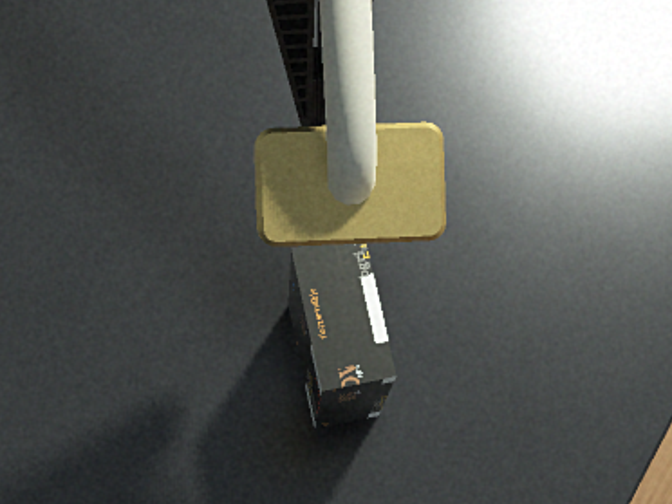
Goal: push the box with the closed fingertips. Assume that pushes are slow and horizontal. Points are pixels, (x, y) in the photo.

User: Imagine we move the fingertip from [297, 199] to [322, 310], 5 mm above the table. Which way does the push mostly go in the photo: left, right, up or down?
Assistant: down

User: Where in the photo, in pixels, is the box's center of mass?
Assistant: [337, 337]

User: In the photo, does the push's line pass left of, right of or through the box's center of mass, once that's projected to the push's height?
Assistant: Through it

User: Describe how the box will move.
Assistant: It slides along with almost no turn.
